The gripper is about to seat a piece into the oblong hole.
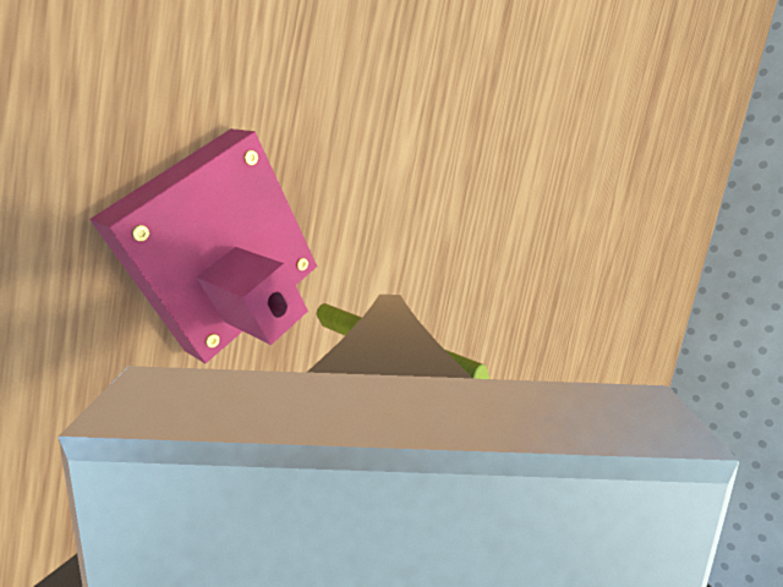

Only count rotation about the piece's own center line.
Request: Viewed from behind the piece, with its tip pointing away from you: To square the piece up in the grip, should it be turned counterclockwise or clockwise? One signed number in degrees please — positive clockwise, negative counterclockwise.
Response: 30
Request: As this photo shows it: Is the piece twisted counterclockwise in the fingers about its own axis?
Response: Yes
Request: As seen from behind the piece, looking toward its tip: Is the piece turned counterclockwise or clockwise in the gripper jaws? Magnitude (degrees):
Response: Counterclockwise, 30°
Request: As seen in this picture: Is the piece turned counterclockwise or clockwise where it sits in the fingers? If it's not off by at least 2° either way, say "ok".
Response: Counterclockwise
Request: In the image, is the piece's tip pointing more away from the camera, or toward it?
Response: Away
